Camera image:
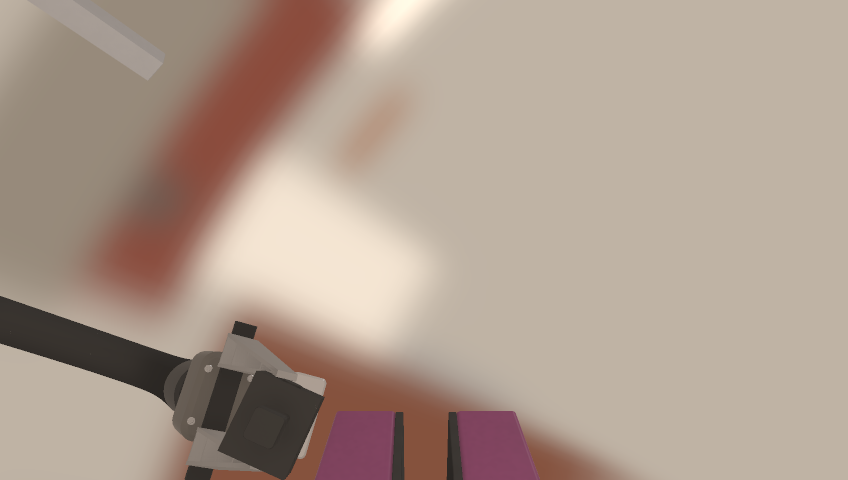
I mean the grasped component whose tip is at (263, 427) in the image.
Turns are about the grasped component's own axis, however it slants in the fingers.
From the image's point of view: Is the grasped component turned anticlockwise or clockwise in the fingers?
clockwise

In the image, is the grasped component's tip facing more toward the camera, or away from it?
toward

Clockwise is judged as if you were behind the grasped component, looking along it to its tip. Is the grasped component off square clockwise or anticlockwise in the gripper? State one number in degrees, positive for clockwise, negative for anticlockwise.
-10.7
